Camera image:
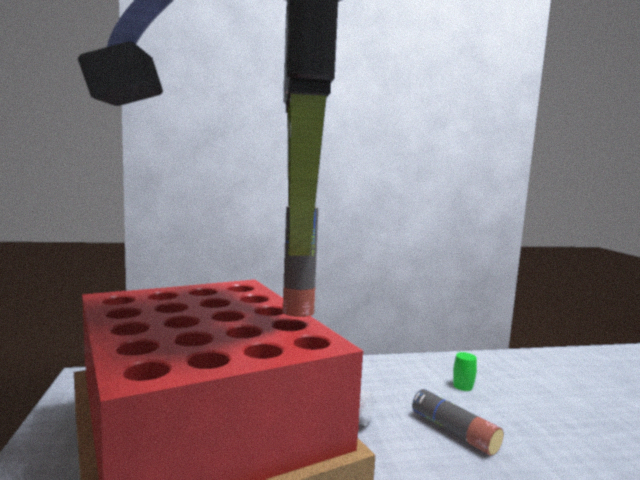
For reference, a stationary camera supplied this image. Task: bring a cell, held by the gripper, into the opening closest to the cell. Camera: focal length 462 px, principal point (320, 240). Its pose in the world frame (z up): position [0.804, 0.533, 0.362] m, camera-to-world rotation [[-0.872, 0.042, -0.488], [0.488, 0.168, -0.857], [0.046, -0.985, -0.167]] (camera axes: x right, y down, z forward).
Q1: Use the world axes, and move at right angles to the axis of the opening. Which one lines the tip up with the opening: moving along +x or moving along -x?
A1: +x

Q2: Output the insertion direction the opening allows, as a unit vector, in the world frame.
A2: [0.00, 0.00, -1.00]

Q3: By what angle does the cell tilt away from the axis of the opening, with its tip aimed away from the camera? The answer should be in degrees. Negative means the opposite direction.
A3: -3.1

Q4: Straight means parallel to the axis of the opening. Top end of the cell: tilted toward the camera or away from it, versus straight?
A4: Away

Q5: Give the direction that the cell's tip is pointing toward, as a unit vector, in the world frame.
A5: [0.02, 0.05, -1.00]

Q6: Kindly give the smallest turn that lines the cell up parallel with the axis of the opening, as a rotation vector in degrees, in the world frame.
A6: [-3, 1, 0]
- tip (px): (298, 312)
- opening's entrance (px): (289, 324)
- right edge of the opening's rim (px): (305, 325)
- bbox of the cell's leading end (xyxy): [282, 308, 314, 317]
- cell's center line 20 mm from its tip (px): (299, 283)
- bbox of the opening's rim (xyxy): [272, 319, 305, 330]
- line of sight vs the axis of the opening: 69.8 deg
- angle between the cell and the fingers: 3.1 deg
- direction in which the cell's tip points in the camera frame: [-0.04, 0.99, 0.11]

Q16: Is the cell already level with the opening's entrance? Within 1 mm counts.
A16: no
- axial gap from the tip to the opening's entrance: 8 mm
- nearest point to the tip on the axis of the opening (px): (289, 312)
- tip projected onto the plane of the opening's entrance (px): (297, 324)
